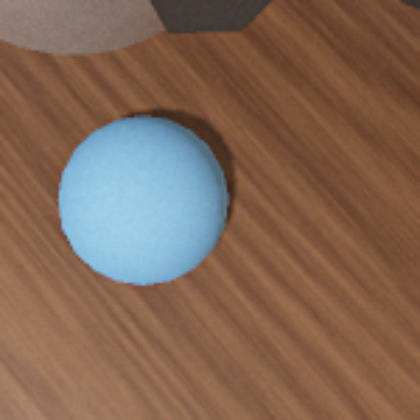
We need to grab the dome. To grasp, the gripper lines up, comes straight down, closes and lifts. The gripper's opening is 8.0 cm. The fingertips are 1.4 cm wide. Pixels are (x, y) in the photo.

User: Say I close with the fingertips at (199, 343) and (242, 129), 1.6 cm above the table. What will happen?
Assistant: A finger catches its edge, and pushes it aside.
